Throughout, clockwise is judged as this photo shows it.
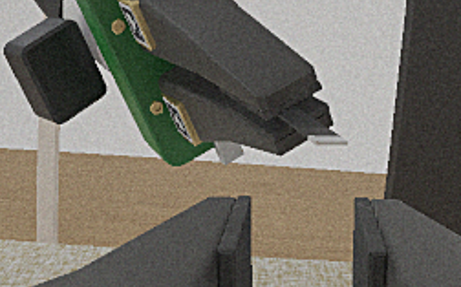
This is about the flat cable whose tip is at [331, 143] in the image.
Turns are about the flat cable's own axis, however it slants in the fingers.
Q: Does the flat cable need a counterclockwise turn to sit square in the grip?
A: Yes
